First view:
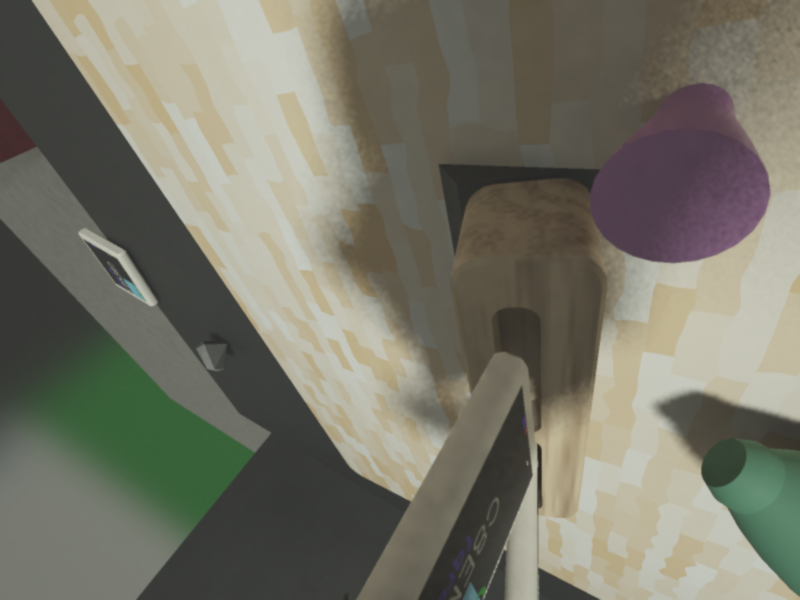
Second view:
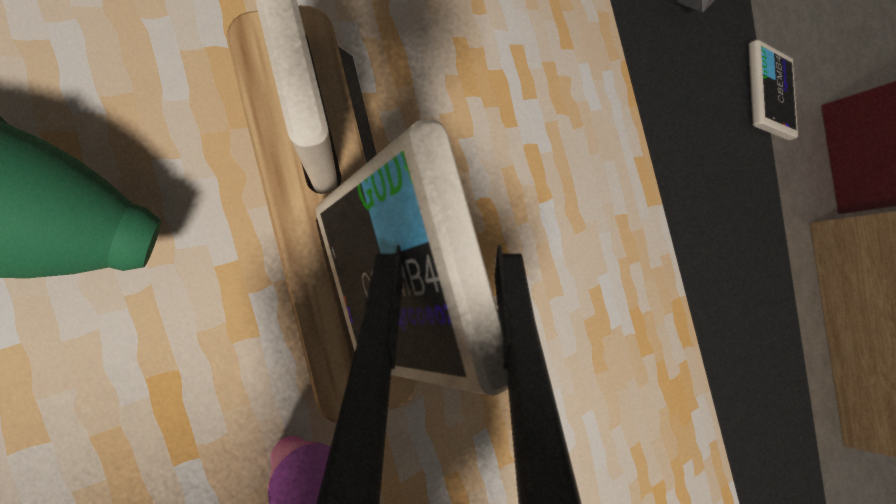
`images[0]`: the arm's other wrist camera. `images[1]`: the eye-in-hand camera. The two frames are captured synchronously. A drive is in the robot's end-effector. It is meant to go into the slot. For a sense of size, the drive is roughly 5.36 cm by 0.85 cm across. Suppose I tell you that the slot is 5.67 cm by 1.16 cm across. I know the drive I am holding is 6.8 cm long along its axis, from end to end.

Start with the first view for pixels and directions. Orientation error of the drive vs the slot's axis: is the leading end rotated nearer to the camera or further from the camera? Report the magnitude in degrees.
3 degrees nearer
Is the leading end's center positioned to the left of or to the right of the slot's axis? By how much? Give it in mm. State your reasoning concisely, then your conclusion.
Leading end at (519, 414), slot at (519, 379)
Gap along the axis ≈ 9.8 mm
Pushed straight in, it lands at (520, 384)
Its miss has a component of 1.2 px to the right
Scale that way ≈ 3.7 px/mm
Offset = 1.2 / 3.7 = 0.3 mm
Answer: 0.3 mm right
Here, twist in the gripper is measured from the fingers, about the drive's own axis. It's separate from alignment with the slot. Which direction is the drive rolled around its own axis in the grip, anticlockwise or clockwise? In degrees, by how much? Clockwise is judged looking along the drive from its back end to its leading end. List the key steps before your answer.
Across its leading end, its midline runs from (509, 410) to (530, 418)
Square in the fingers, that would run from (509, 408) to (530, 420)
So it's rolled about 18° anticlockwise
Answer: 18 degrees anticlockwise
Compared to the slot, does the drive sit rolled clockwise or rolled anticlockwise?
Anticlockwise
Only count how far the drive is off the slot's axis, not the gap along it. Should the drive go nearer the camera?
Yes
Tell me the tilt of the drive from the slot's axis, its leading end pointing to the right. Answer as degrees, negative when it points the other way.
20
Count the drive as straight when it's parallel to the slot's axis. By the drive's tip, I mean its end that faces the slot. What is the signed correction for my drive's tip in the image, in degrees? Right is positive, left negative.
-20°
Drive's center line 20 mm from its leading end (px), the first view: (488, 481)
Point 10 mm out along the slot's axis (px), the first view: (518, 410)
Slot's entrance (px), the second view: (350, 289)
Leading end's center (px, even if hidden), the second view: (348, 284)
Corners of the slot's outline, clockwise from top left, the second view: (312, 210), (347, 202), (388, 366), (353, 376)
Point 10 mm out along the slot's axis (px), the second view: (350, 290)
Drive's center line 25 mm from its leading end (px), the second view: (378, 277)
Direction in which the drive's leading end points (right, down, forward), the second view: [-0.51, 0.14, 0.85]
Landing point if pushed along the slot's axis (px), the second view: (348, 283)
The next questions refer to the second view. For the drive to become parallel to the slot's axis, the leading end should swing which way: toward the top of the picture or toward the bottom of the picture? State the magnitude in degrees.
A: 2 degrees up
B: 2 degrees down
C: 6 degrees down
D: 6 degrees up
D
